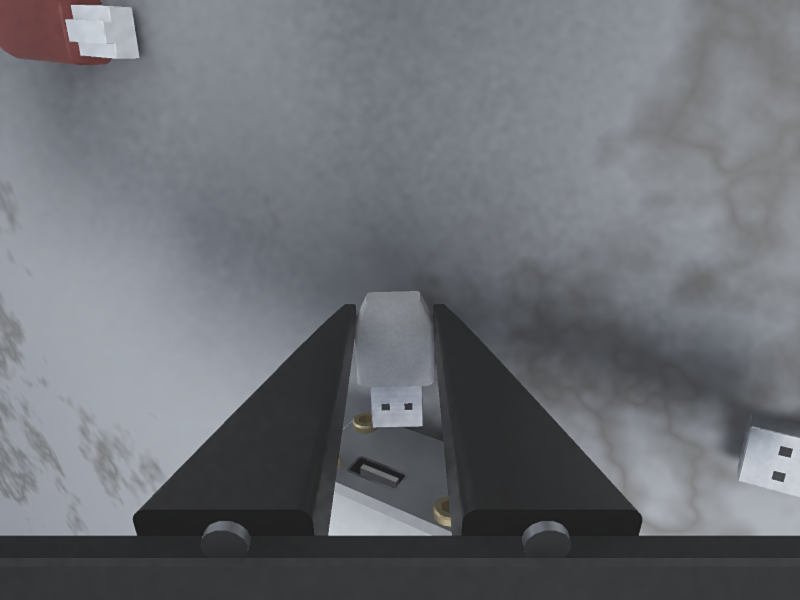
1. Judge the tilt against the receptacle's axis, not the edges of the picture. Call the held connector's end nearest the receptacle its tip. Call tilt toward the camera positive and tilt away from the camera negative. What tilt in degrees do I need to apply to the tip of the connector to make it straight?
-3°
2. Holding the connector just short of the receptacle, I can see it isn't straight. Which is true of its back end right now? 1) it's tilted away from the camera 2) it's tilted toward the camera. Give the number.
1
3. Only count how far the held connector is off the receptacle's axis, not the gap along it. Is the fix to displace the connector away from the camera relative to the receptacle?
No
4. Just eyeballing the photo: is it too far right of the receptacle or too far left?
It's too far right.
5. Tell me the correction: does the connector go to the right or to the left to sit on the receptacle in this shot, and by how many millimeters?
To the left, 5 millimeters
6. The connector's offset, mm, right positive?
5 mm
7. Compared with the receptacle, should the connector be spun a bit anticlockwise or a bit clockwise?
clockwise
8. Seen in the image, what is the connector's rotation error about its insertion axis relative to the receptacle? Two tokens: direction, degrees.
anticlockwise 30
